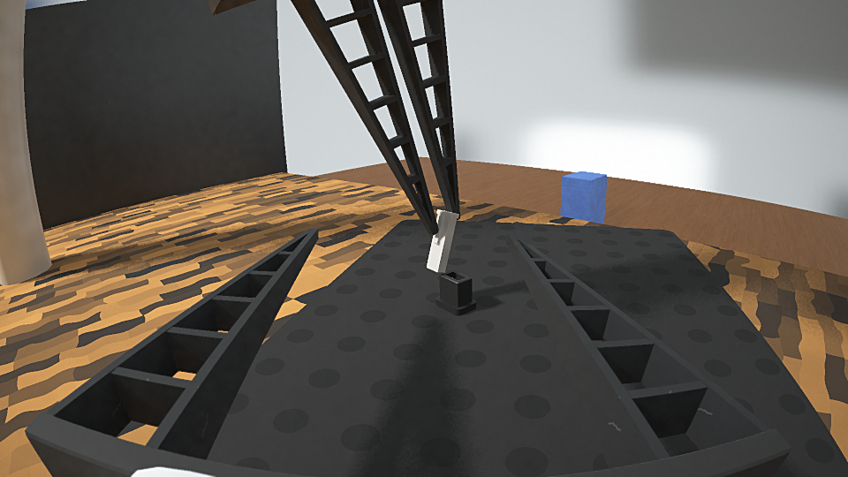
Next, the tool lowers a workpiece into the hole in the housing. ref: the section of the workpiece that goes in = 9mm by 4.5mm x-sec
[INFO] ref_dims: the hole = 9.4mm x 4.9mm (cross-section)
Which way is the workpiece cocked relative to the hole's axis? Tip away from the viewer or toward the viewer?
toward
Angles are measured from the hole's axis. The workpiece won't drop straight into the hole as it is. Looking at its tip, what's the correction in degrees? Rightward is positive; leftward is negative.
+13.8°
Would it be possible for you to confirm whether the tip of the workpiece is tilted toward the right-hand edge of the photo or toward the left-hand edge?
It is tilted toward the left-hand edge.
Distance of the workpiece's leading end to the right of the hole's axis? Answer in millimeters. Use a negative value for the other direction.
-9
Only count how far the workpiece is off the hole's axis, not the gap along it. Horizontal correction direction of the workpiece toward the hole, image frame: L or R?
R
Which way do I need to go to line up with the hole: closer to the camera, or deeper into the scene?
Closer to the camera.
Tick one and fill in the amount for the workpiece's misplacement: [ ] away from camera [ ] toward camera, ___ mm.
Away from camera, 5 mm
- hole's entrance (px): [455, 276]
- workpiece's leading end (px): [435, 270]
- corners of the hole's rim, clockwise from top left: [444, 274], [452, 271], [466, 277], [458, 280]
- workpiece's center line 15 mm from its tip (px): [442, 239]
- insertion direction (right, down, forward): [0.04, 0.95, 0.31]
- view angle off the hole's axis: 66.7°
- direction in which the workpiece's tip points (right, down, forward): [-0.21, 0.97, 0.10]
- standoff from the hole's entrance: 1 mm
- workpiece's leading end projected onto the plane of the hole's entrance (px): [435, 272]
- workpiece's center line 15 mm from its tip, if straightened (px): [434, 240]
